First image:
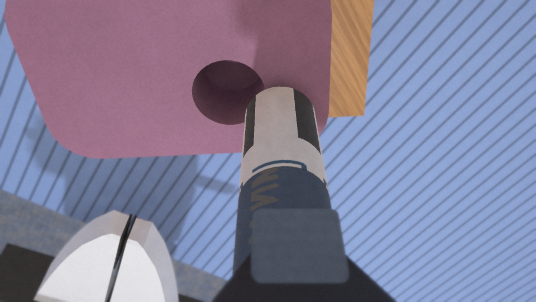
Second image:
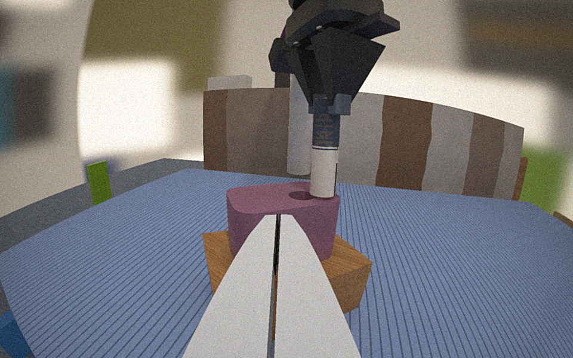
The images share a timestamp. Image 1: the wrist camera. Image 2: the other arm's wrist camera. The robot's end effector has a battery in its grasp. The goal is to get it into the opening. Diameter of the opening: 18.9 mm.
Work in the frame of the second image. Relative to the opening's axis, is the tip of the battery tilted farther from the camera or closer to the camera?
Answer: closer
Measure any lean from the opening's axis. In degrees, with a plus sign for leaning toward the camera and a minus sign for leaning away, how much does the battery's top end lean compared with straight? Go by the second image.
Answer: -2°
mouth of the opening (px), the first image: (228, 94)
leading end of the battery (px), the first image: (280, 117)
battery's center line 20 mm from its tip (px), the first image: (282, 162)
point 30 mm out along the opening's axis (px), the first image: (219, 166)
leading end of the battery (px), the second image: (322, 193)
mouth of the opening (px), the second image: (301, 195)
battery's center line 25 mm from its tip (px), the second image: (324, 158)
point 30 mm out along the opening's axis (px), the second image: (304, 153)
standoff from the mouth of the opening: 2.0 mm
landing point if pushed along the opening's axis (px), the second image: (322, 196)
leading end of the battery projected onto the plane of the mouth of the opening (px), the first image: (279, 113)
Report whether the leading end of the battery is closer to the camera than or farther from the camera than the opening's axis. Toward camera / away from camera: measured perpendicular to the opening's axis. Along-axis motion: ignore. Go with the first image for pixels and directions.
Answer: farther
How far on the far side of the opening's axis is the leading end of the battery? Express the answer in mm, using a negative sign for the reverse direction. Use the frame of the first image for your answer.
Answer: 5.2
